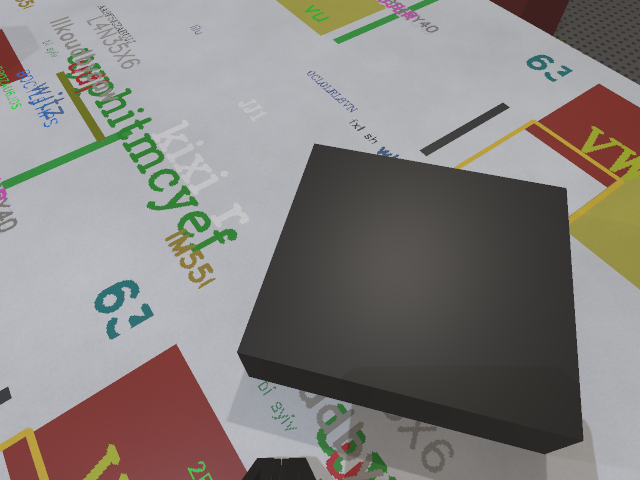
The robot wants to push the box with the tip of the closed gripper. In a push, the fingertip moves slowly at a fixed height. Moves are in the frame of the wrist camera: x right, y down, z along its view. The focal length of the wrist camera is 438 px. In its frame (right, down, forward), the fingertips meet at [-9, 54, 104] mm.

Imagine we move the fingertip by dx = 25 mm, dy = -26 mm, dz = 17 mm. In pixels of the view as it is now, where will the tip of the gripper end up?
[377, 339]

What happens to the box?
It slides along with almost no turn.

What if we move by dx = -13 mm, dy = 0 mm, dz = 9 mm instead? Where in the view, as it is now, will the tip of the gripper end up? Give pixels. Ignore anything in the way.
[232, 448]
